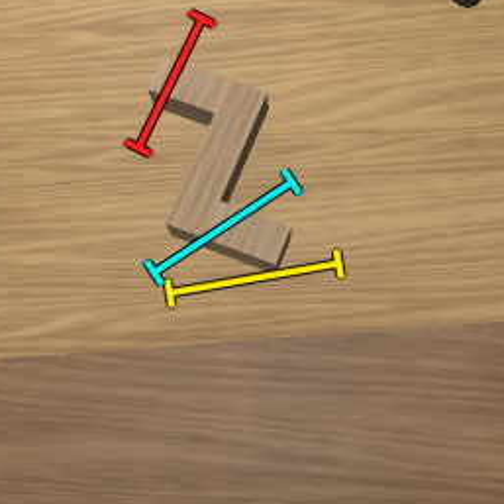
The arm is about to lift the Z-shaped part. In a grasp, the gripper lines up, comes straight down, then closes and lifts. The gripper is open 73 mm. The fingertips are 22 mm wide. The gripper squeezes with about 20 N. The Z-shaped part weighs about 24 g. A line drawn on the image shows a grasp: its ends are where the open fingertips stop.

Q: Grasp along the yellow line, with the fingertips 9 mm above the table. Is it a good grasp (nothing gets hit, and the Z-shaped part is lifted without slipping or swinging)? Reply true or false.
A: false
